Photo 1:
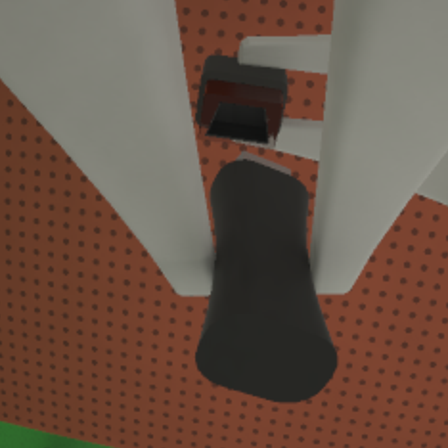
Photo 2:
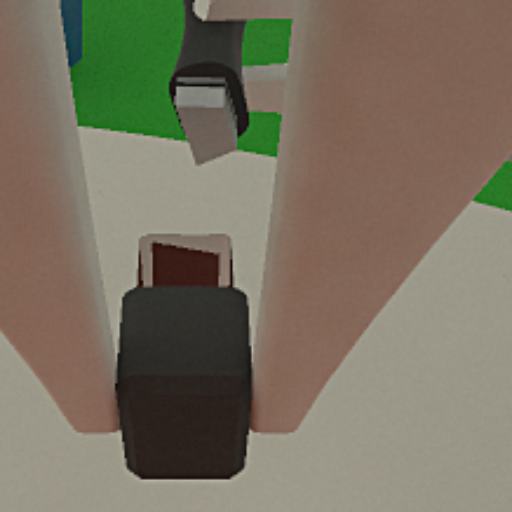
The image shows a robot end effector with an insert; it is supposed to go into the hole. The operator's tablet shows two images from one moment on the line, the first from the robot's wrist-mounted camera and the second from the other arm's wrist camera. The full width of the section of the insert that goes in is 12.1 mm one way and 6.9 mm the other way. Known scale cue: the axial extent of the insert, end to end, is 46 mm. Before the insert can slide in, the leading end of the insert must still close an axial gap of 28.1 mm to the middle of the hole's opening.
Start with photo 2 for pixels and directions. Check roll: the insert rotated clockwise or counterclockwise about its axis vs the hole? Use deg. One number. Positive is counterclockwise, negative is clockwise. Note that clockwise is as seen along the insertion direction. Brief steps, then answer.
Across its leading end, its midline runs from x=186, y=137 to x=229, y=129
Matched to the hole, that would run from x=186, y=132 to x=230, y=133
So it's rolled about 15° clockwise
=> -15

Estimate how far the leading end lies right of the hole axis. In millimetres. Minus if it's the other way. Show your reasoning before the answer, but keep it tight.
Leading end at x=208, y=133, hole at x=186, y=281
Gap along the axis ≈ 28.1 mm
Pushed straight in, it lands at x=210, y=262
Its miss has a component of 24.8 px right
Scale that way ≈ 8.07 px/mm
Offset = 24.8 / 8.07 = 3.1 mm
=> 3.1

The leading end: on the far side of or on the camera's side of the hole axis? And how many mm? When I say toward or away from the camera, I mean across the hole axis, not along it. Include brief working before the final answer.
Photo 2: leading end at x=208, y=133, hole at x=186, y=281
Photo 1: leading end at x=258, y=175, hole at x=240, y=122
Let g be the gap along the axis, d the offset away from photo 2's camera, and s the offset to the right in photo 2
s ≈ 3.1 mm
In photo 2 it looks 22.4 mm out along the axis: 0.71 g - 0.7 d + 0.02 s = 22.4
In photo 1 it looks 3.6 mm across the axis (right is positive): -0.99 d + 0.11 s = 3.6
Solving: g = 28.2 mm, d = -3.3 mm
=> camera's side, 3.3 mm

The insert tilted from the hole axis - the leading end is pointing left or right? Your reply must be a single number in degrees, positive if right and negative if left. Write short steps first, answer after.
Leading end at x=208, y=133
30 mm back along its center line: x=213, y=39
If it were straight, that would be at x=206, y=40
The difference has a component of 7.0 px right
At about 5.7 px/mm, that's 7.0 / 5.7 = 1.2 mm
Its rear end leans asin(1.2 / 30) = 2° that way, so its leading end points left
=> -2
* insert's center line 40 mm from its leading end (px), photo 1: x=265, y=327
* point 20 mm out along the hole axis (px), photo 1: x=237, y=166
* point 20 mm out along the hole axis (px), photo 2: x=187, y=183
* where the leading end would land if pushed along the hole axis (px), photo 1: x=258, y=111
